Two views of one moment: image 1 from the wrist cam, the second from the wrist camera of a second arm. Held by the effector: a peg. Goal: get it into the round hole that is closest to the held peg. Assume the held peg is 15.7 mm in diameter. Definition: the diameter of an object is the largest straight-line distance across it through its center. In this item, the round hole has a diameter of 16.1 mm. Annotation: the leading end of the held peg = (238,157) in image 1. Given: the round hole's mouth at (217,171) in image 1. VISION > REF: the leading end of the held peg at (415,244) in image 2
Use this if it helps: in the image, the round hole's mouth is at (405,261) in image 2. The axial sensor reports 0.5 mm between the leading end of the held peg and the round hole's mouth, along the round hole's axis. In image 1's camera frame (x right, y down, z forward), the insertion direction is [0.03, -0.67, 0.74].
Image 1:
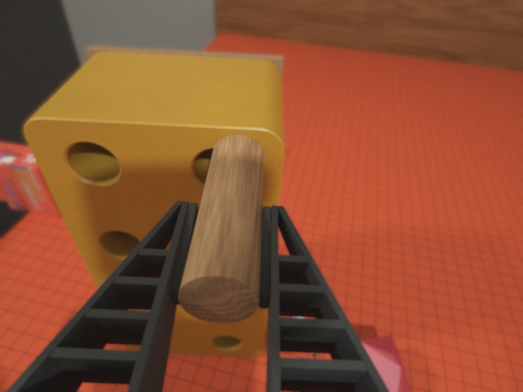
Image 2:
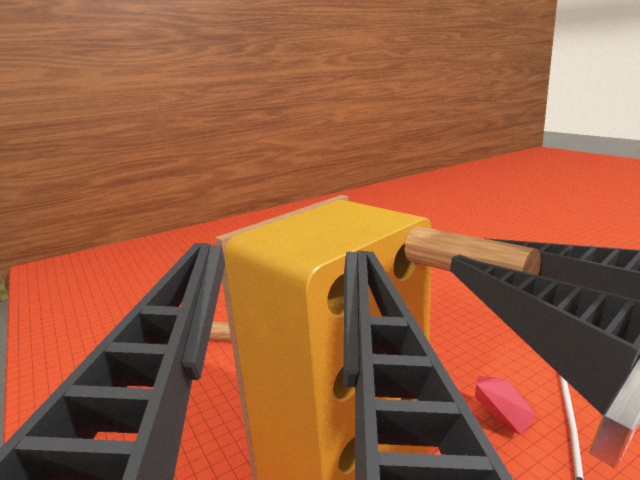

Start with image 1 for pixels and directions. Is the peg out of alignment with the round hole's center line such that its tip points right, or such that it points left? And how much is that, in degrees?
Right, 0.4°

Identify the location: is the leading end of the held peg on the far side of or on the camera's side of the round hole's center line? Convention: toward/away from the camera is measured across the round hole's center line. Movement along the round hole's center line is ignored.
Camera's side

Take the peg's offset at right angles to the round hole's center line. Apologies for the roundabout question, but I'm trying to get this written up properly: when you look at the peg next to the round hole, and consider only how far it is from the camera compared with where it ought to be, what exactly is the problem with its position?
It's too close to the camera

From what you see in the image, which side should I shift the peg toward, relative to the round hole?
The left

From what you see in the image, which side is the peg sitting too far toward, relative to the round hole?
The right

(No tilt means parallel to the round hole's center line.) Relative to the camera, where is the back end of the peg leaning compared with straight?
Toward the camera

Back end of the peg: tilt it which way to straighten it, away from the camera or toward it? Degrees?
Away from the camera, 2.2°
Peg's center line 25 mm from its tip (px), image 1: (230,213)
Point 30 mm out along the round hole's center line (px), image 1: (204,244)
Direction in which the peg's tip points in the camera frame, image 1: [0.03, -0.64, 0.77]
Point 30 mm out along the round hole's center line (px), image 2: (469,280)
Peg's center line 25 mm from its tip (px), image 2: (467,255)
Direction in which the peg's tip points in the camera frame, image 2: [-0.70, -0.17, 0.69]
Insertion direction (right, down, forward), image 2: [-0.70, -0.21, 0.68]
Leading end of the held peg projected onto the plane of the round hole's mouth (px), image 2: (414,243)
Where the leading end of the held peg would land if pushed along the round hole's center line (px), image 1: (238,156)

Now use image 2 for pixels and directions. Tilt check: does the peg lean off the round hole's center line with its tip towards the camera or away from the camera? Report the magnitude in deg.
Away, 1.1°

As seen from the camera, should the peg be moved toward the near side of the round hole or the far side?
near

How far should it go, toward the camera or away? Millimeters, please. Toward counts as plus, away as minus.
+2.9 mm

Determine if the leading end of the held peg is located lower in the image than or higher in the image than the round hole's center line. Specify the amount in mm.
Higher, 8.4 mm

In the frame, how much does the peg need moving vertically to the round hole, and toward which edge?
8.4 mm, toward the bottom edge
